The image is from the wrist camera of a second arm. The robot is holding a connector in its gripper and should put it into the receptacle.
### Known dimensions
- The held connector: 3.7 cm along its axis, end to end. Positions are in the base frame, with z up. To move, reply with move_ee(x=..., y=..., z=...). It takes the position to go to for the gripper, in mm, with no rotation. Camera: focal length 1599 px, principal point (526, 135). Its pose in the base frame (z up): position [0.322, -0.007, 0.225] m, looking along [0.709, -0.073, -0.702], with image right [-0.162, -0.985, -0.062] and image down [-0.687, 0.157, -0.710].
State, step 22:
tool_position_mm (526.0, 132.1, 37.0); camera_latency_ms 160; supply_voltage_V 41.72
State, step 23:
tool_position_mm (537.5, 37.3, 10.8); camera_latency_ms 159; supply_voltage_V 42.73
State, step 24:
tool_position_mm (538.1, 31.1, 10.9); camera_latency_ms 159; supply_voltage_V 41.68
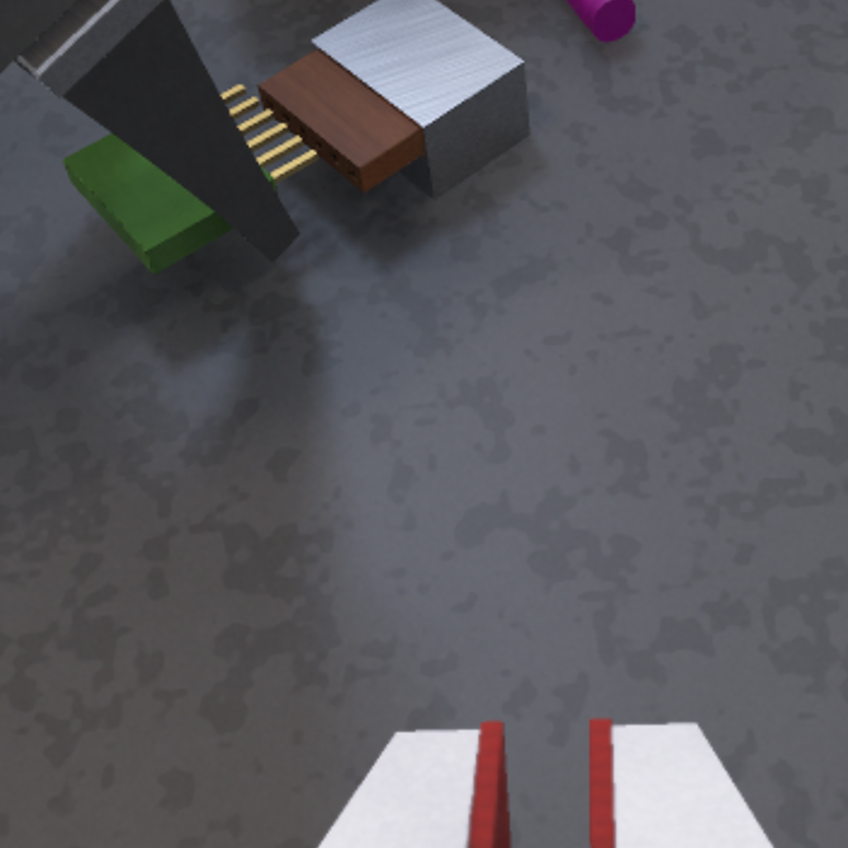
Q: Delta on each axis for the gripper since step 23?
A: (0.6, -6.2, 0.1)
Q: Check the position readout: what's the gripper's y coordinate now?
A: 31.1 mm
